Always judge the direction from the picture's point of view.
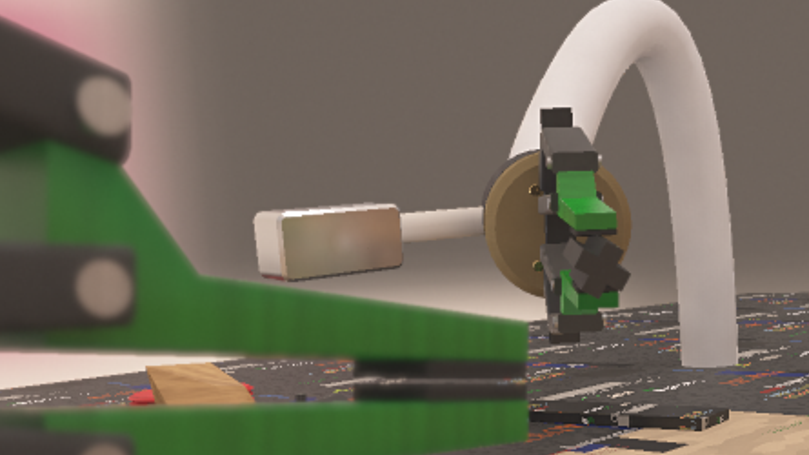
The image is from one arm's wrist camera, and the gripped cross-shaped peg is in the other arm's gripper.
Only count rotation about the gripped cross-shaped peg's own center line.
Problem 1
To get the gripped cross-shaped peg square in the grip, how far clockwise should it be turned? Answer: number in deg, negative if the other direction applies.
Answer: -30
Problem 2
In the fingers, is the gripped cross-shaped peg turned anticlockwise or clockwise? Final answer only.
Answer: clockwise
